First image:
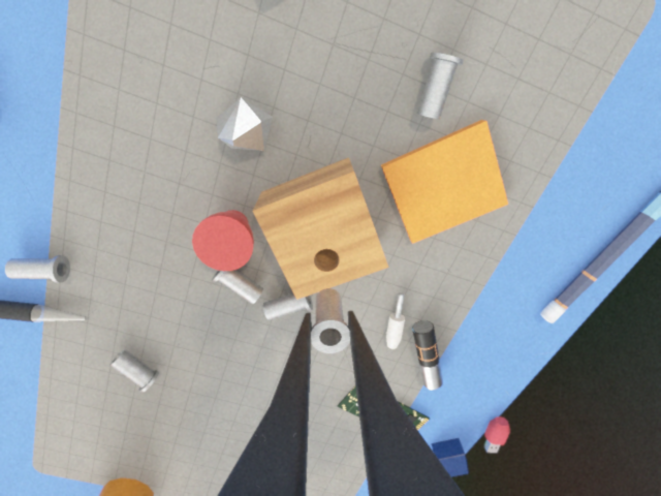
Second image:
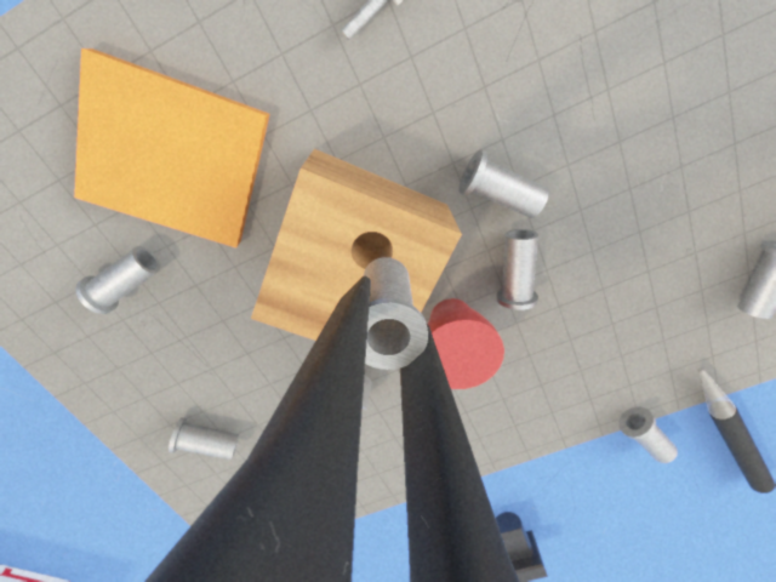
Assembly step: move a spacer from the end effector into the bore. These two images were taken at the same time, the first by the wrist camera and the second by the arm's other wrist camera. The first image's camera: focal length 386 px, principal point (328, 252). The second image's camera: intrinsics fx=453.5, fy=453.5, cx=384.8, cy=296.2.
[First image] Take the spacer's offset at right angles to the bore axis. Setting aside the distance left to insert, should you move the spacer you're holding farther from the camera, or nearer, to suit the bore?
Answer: Nearer

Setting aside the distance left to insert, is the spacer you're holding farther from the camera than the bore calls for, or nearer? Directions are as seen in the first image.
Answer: Farther

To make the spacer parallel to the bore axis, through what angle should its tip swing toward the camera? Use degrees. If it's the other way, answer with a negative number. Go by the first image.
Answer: 0
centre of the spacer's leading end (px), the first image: (328, 299)
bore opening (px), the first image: (326, 260)
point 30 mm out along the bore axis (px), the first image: (328, 289)
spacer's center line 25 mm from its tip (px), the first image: (330, 332)
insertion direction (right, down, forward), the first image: [-0.03, -0.42, 0.90]
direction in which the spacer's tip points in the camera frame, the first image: [-0.03, -0.42, 0.90]
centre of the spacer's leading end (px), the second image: (385, 278)
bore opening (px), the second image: (372, 251)
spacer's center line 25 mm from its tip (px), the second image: (388, 329)
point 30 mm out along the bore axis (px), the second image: (371, 293)
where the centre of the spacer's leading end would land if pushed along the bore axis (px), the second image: (384, 238)
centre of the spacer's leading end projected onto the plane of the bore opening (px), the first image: (327, 270)

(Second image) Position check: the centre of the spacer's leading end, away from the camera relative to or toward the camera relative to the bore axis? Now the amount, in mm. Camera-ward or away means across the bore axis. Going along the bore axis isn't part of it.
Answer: toward, 4 mm
